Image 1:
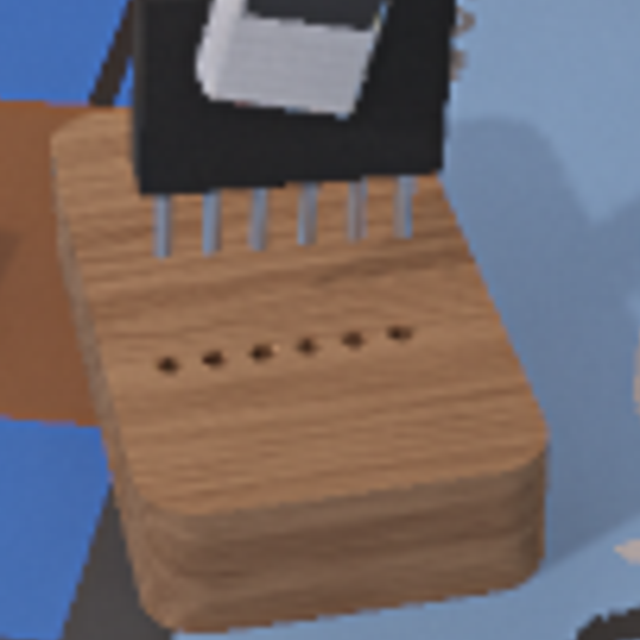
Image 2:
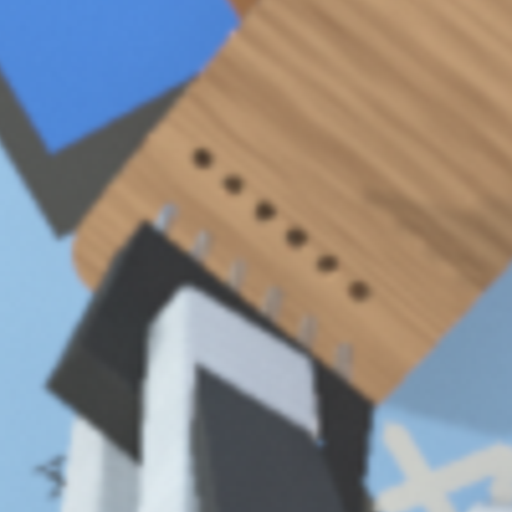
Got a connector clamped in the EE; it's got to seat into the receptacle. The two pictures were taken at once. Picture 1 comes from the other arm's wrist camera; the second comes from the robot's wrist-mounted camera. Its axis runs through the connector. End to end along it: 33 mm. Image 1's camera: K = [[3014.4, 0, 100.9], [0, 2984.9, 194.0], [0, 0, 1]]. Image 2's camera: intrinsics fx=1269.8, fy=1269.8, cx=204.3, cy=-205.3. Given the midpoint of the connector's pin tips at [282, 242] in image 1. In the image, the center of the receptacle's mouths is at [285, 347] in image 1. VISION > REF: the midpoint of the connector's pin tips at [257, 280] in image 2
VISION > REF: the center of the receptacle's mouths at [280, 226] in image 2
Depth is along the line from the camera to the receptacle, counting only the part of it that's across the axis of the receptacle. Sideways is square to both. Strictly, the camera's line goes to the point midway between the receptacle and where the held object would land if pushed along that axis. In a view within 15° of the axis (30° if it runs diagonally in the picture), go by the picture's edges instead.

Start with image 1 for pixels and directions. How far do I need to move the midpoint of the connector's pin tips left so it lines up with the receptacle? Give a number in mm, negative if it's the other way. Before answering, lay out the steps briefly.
Leading end at [282, 242], receptacle at [285, 347]
Gap along the axis ≈ 14.1 mm
Pushed straight in, it lands at [285, 348]
Its miss has a component of 0.2 px left
Scale that way ≈ 9.32 px/mm
Offset = 0.2 / 9.32 = 0.0 mm
Final answer: 0.0
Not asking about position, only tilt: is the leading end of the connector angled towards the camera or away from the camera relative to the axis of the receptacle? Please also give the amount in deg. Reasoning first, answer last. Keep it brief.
If it were straight, the connector would be seen about 54° from end-on
It's seen about 54° from end-on
Its back end leans 54 - 54 = 0°
Final answer: 0°
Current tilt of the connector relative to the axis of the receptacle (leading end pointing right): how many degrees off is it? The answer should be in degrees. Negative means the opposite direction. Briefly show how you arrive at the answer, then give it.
Leading end at [282, 242]
10 mm back along its center line: [286, 165]
If it were straight, that would be at [280, 164]
The difference has a component of 5.8 px right
At about 9.74 px/mm, that's 5.8 / 9.74 = 0.6 mm
Its back end leans asin(0.6 / 10) = 3° that way, so its leading end points left
Final answer: -3
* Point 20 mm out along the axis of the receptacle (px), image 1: [281, 196]
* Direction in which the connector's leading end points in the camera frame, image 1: [0.00, 0.81, 0.58]
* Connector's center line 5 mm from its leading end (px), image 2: [250, 304]
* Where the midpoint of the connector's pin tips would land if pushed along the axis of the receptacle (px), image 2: [280, 226]
